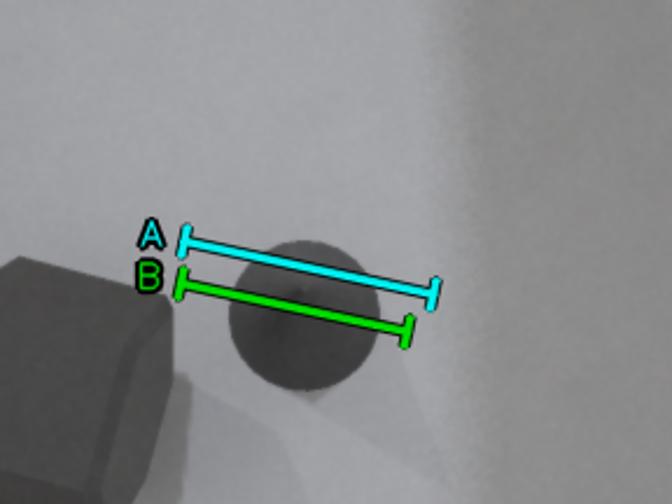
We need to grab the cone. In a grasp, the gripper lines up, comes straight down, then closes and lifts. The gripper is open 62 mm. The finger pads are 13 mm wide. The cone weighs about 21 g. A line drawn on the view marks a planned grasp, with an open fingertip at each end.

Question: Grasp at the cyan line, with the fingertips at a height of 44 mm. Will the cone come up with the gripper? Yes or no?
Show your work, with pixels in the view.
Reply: Open fingertips: [184, 241] and [433, 294]
Way in: clear.
Between the pads: nothing. They close 3 mm short of it.
Answer: No
